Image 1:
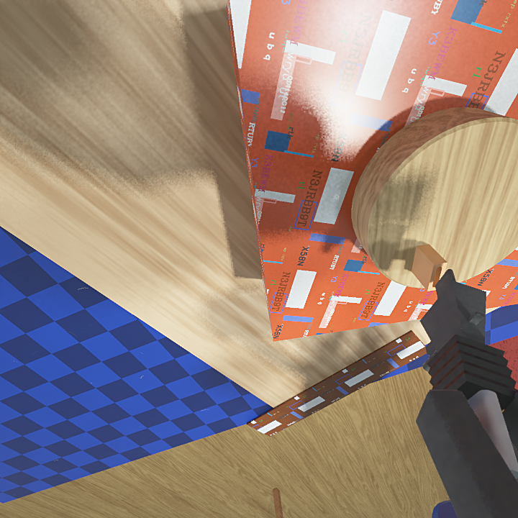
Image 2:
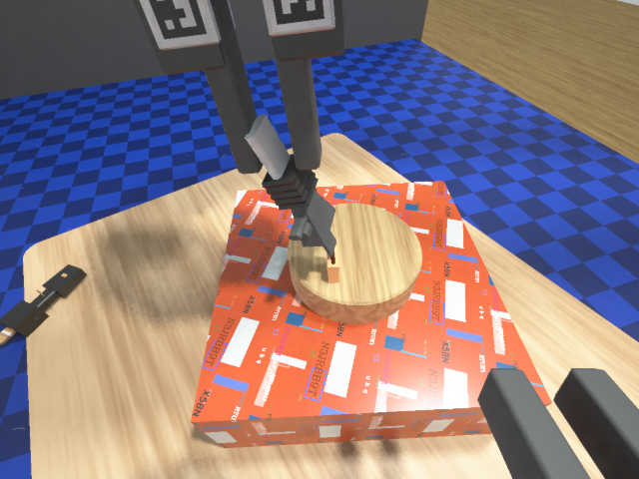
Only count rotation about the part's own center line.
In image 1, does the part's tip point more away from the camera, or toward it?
away

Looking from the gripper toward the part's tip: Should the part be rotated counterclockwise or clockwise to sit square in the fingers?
counterclockwise
